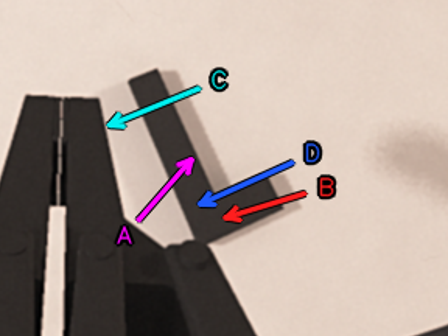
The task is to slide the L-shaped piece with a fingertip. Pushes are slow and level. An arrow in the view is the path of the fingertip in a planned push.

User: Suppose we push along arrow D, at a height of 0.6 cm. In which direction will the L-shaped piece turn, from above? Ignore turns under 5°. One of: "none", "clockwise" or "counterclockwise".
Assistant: clockwise
